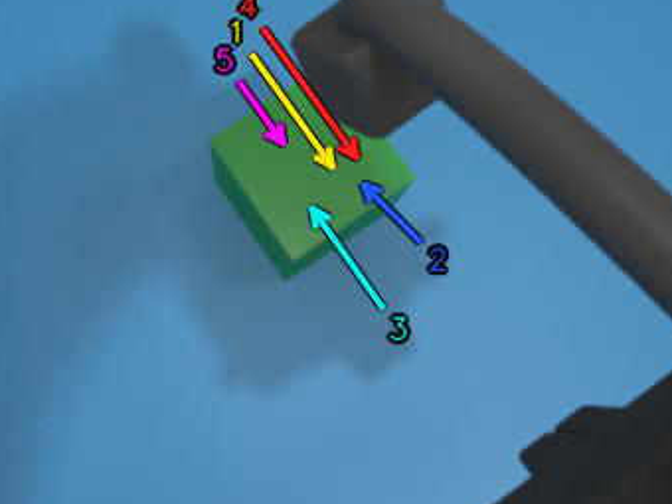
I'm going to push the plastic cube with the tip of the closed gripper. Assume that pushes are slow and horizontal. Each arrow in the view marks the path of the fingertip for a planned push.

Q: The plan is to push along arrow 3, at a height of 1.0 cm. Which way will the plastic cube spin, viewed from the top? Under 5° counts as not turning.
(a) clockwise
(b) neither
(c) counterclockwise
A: b
